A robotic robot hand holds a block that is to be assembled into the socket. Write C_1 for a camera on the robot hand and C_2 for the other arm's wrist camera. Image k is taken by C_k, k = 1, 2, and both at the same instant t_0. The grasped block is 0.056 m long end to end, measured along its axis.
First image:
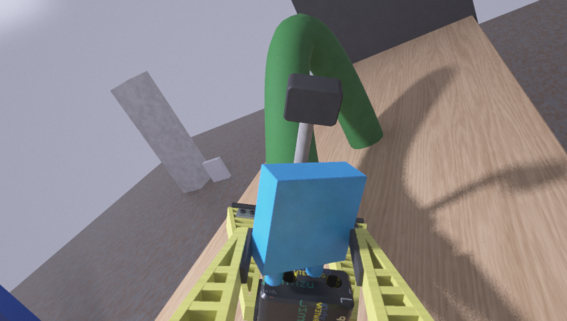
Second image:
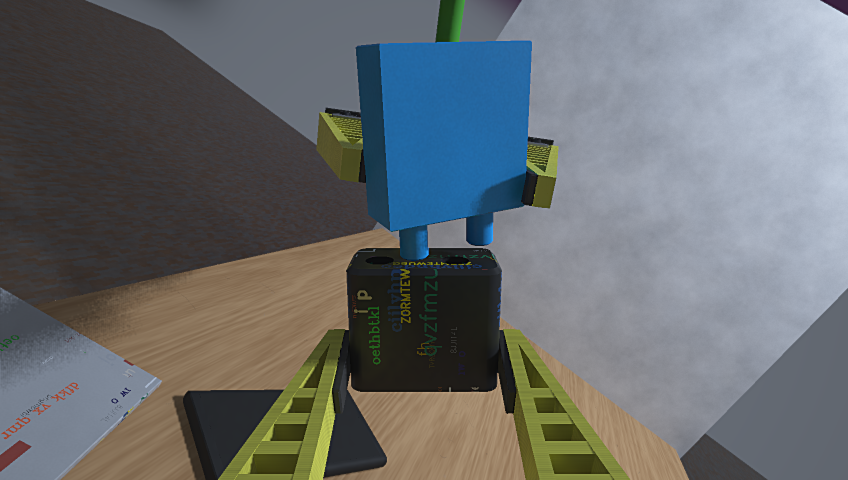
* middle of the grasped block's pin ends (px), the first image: x=294, y=276
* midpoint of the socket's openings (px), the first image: x=311, y=278
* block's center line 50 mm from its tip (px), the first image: x=313, y=182
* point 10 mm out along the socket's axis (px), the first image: x=314, y=263
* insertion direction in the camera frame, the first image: [-0.11, 0.88, 0.46]
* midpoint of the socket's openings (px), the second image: x=417, y=260
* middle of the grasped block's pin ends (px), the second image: x=447, y=248
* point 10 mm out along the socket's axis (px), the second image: x=417, y=226
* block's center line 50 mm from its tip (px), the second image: x=445, y=67
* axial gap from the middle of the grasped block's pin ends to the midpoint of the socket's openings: 3 mm
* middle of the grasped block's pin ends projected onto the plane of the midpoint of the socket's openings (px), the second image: x=447, y=257
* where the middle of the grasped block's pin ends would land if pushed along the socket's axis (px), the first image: x=293, y=280
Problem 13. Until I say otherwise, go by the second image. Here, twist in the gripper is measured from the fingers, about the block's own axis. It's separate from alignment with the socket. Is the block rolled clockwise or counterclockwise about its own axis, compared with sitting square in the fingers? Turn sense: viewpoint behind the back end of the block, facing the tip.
counterclockwise
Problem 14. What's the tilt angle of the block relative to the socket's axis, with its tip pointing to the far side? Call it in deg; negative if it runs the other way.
6.1
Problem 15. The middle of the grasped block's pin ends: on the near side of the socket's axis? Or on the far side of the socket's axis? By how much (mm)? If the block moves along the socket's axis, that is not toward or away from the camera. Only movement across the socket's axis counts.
far side, 3 mm
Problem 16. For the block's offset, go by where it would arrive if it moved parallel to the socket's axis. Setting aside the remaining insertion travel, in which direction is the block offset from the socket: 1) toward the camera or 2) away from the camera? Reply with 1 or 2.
2
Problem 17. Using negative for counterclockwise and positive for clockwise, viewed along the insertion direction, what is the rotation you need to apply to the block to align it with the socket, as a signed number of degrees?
+26.3°
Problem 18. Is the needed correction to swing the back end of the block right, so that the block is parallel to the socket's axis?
yes
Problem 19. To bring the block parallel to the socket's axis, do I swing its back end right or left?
right
